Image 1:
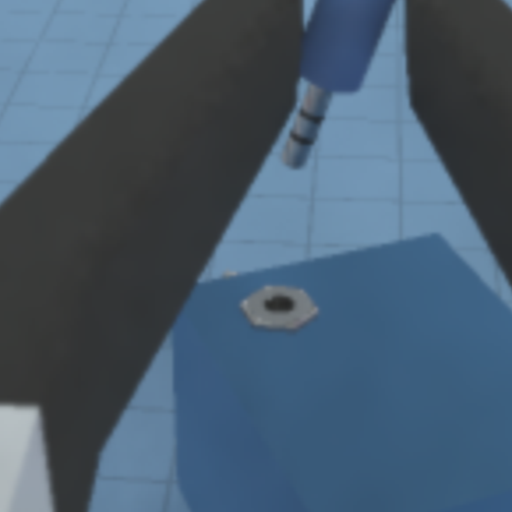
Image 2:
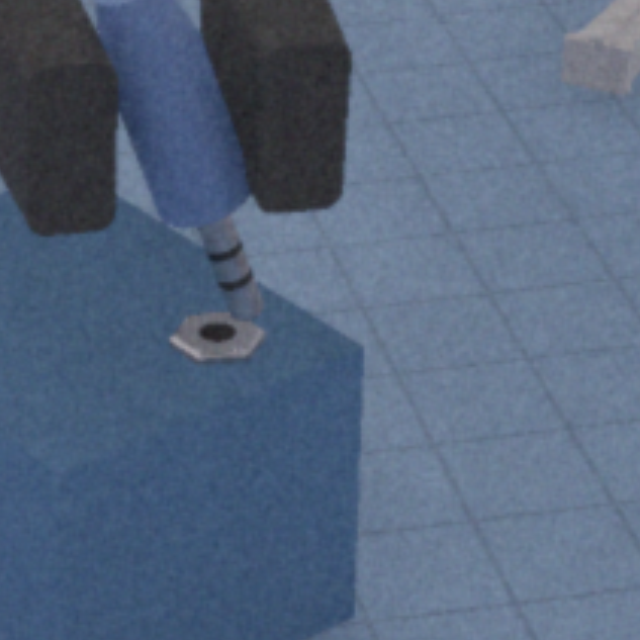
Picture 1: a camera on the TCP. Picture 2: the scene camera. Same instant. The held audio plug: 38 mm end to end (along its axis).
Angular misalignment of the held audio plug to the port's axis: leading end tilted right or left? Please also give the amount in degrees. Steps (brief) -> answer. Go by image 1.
Leading end at (291, 164)
20 mm back along its center line: (342, 34)
If it were straight, that would be at (293, 26)
The difference has a component of 48.8 px right
At about 7.85 px/mm, that's 48.8 / 7.85 = 6.2 mm
Its rear end leans asin(6.2 / 20) = 18° that way, so its leading end points left
Answer: 18 deg left

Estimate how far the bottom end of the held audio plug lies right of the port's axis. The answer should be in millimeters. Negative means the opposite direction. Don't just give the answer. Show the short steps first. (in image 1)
Leading end at (291, 164), port at (279, 304)
Gap along the axis ≈ 11.5 mm
Pushed straight in, it lands at (290, 237)
Its miss has a component of 10.3 px right
Scale that way ≈ 7.6 px/mm
Offset = 10.3 / 7.6 = 1.4 mm
Answer: 1.4

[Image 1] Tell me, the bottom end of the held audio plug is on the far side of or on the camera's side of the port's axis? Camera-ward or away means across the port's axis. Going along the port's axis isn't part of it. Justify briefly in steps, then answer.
Image 1: leading end at (291, 164), port at (279, 304)
Image 2: leading end at (248, 313), port at (217, 332)
Let g be the gap along the axis, d the offset away from image 1's camera, and s the offset to the right in image 1
s ≈ 1.4 mm
In image 1 it looks 18.6 mm out along the axis: 0.83 g + 0.56 d = 18.6
In image 2 it looks 1.8 mm out along the axis: 0.86 g - 0.49 d - 0.13 s = 1.8
Solving: g = 11.5 mm, d = 16.2 mm
Answer: Far side
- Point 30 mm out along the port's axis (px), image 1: (281, 93)
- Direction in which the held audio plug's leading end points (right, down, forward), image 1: [-0.34, 0.88, 0.35]
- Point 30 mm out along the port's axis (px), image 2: (218, 68)
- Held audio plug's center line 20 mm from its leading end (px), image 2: (186, 146)
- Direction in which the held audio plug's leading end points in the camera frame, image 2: [0.36, 0.73, 0.59]
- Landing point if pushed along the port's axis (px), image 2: (247, 413)
